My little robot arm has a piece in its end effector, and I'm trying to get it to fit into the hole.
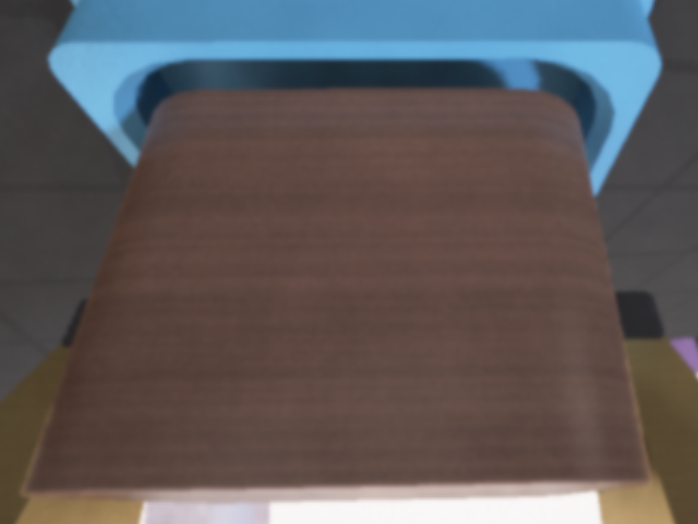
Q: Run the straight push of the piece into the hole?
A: Yes. It's lined up and straight, so push it straight in.
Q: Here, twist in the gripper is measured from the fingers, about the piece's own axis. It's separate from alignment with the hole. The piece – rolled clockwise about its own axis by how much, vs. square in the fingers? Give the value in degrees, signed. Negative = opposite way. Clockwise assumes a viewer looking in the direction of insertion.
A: 0
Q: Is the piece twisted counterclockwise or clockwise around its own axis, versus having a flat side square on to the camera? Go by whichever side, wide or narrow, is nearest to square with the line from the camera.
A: Counterclockwise
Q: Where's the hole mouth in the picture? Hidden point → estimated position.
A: (381, 204)
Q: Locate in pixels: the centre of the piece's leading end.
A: (381, 204)
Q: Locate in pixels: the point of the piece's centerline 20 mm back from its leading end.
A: (376, 318)
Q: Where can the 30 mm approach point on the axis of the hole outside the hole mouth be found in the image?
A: (372, 387)
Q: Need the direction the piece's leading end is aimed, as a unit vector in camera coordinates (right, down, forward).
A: [-0.02, -0.85, 0.53]
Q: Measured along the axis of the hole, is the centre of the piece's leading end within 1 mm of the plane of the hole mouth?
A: Yes
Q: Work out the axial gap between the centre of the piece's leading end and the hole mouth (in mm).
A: 0.2
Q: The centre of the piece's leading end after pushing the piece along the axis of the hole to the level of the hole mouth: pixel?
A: (381, 204)
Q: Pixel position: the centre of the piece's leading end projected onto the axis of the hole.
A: (381, 204)
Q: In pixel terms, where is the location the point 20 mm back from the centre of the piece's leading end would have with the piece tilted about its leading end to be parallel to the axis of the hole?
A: (376, 318)
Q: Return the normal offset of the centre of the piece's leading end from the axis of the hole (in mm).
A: 0.0
